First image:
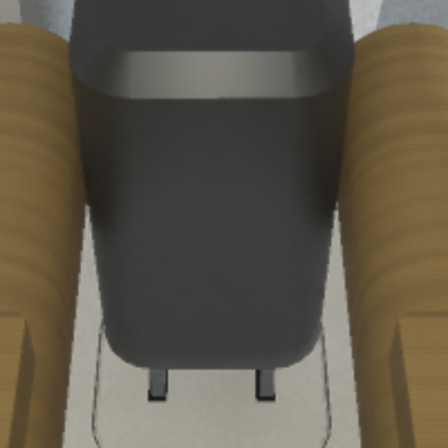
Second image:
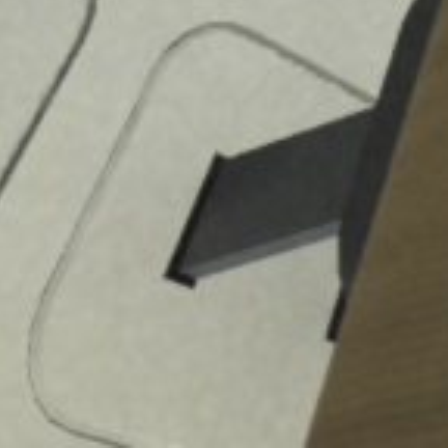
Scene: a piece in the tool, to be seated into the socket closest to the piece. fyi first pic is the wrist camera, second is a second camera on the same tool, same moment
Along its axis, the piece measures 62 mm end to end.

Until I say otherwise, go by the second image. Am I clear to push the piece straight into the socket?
Yes. It's lined up and straight, so guide it straight in.
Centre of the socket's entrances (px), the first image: (211, 374)
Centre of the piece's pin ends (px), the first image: (212, 373)
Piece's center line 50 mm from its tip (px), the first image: (211, 88)
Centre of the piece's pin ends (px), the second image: (286, 252)
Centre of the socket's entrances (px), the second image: (283, 252)
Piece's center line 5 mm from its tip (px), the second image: (342, 234)
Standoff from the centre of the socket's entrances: 0.2 mm
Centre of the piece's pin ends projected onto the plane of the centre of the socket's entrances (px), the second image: (284, 252)
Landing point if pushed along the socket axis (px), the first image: (212, 374)
